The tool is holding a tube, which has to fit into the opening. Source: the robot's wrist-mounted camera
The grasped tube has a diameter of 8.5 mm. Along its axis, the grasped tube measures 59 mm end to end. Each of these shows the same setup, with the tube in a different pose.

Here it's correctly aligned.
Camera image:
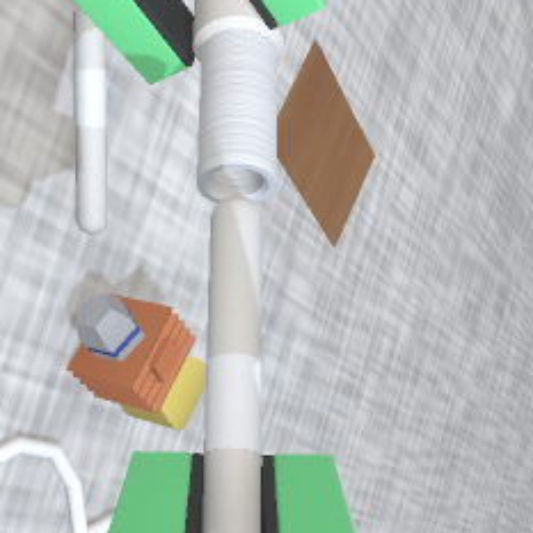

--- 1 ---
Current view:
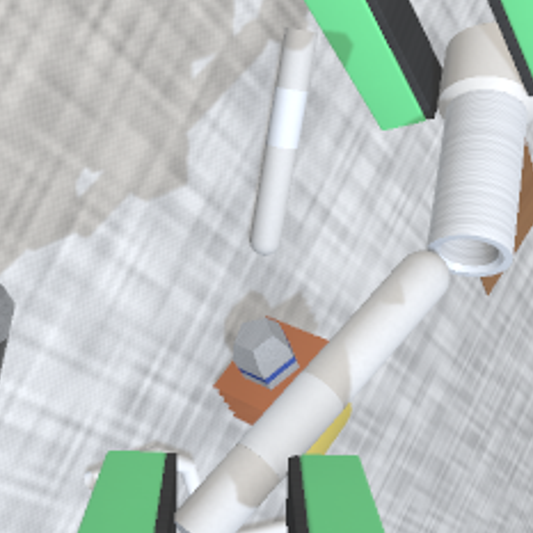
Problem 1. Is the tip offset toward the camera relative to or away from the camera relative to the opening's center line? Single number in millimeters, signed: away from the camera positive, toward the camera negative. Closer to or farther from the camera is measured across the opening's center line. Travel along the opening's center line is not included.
0.6
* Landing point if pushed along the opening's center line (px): (439,255)
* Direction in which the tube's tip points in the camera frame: [0.67, -0.70, 0.27]
